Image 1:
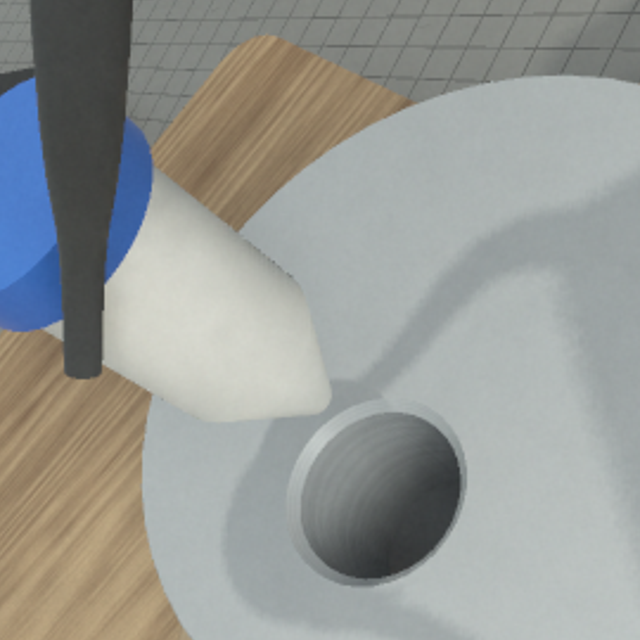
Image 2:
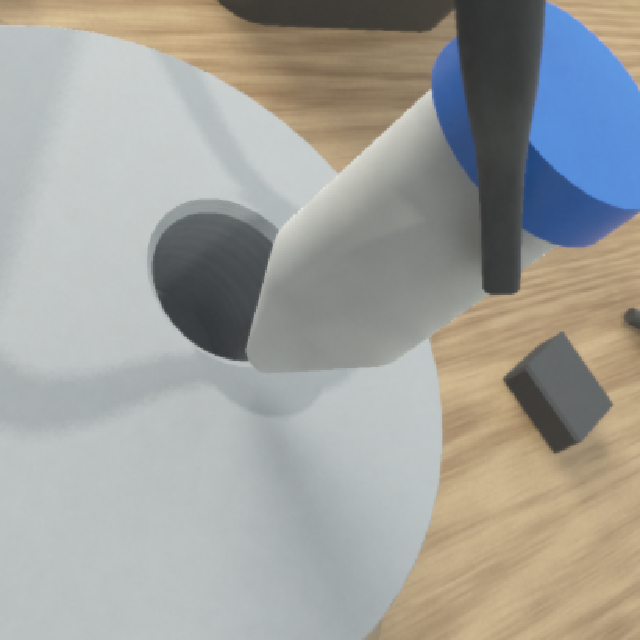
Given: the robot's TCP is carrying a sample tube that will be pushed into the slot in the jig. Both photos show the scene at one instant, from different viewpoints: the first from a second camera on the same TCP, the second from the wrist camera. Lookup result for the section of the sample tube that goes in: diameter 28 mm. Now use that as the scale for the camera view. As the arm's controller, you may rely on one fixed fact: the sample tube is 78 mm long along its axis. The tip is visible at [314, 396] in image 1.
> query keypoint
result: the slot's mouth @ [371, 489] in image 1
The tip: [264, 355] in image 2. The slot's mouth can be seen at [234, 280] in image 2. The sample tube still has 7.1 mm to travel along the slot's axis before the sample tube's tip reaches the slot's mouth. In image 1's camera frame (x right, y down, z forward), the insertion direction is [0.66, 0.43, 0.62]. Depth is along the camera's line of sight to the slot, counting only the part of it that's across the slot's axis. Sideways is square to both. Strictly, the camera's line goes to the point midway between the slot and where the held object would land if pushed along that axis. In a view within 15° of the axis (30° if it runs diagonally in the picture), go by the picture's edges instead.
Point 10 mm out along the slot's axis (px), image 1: [341, 467]
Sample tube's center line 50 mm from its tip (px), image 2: [445, 208]
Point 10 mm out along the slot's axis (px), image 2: [262, 257]
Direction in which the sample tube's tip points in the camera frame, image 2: [-0.66, 0.48, 0.58]
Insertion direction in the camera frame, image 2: [-0.66, 0.43, 0.62]
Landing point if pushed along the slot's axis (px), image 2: [243, 370]
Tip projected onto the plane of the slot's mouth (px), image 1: [335, 412]

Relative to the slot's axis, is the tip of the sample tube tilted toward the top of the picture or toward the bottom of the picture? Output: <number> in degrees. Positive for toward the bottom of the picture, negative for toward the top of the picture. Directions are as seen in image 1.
-1.9

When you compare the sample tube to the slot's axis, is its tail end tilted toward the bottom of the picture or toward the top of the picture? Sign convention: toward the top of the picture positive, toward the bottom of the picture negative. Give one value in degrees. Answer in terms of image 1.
-1.9

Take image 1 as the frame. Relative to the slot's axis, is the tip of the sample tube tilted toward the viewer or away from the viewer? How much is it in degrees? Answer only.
Away, 2.6 degrees

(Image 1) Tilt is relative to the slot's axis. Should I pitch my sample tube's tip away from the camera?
No.

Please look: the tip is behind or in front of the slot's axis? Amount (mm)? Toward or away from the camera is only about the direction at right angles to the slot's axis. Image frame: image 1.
Behind, 16 mm

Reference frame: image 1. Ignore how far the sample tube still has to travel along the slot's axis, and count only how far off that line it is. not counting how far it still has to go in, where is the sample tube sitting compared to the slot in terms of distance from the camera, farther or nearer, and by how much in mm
farther, 16 mm
